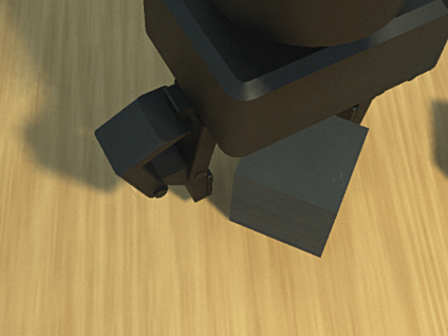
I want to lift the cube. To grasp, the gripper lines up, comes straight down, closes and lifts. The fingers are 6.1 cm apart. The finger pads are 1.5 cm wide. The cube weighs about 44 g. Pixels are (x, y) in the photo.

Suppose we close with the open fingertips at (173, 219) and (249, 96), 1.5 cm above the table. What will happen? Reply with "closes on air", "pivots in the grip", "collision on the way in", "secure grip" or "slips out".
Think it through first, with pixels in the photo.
Way in: clear.
Between the pads: nothing. They close 0.4 cm to the side of it.
Answer: closes on air
